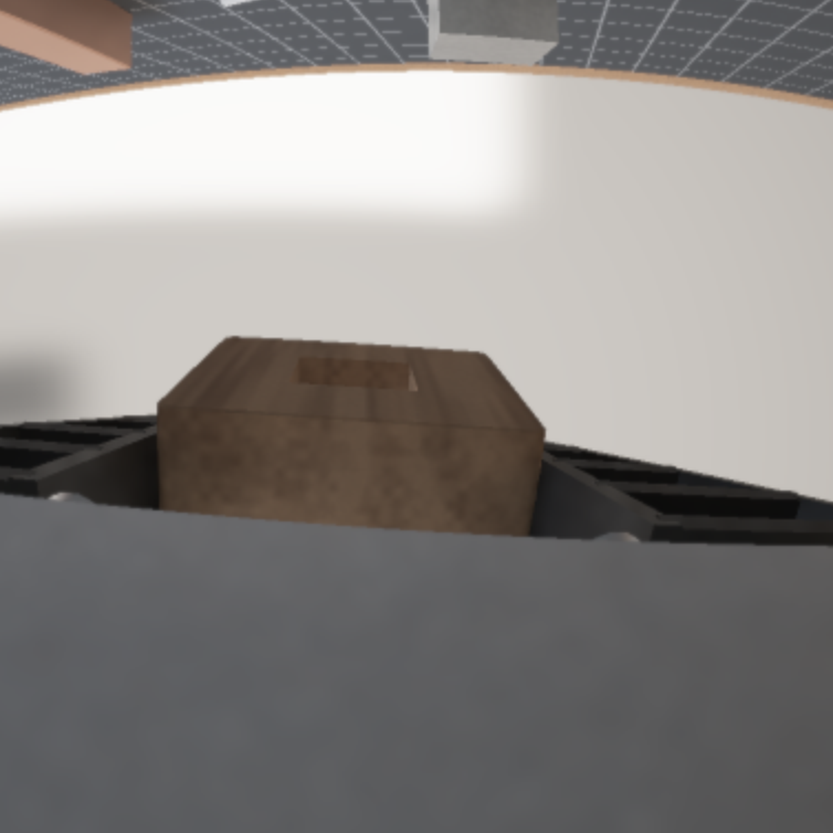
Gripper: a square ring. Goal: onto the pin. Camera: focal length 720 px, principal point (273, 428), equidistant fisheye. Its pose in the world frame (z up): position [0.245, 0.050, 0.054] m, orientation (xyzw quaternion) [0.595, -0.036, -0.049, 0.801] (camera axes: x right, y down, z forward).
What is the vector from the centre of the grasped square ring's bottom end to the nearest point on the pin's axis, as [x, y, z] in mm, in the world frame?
[15.1, 8.9, 0.0]

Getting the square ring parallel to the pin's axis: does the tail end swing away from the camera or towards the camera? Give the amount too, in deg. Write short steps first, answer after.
If it were straight, the square ring would be seen about 102° from end-on
It's seen about 103° from end-on
Its tail end leans 103 - 102 = 1° away from the camera, so its leading end points towards the camera
Answer: Towards, 1 deg

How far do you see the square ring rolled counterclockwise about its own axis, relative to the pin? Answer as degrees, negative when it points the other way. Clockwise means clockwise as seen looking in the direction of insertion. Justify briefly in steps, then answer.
Across its leading end, its midline runs from (196, 362) to (512, 383)
Matched to the pin, that would run from (196, 362) to (512, 383)
So it's rolled about 0°
Answer: 0

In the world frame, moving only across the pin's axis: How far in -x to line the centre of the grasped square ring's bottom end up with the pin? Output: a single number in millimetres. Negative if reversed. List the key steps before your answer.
Move right ≈ 15.8 mm, along [1.00, 0.08, 0.00]
Move away from the camera ≈ -7.7 mm, along [0.08, -1.00, 0.00]
x: 15.8 × 1.0 + -7.7 × 0.08 = 15.2 mm
Answer: -15.2

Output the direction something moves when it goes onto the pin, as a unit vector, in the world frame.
[0.00, 0.00, -1.00]

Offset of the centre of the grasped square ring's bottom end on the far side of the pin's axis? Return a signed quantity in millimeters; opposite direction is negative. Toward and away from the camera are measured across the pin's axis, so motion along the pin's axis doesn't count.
+7.7

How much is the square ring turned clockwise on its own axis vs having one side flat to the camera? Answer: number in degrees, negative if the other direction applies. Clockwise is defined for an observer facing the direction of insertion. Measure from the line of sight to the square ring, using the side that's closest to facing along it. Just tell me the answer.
0

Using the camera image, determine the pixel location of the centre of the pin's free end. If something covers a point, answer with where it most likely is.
(489, 50)

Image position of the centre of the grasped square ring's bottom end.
(354, 372)

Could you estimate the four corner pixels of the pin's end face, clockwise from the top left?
(439, 33), (558, 42), (532, 66), (428, 58)

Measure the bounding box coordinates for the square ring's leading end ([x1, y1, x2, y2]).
[151, 335, 550, 431]

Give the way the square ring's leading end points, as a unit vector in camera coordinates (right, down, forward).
[0.03, -0.95, -0.30]

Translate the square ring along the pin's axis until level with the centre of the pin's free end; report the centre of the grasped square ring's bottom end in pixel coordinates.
(358, 60)
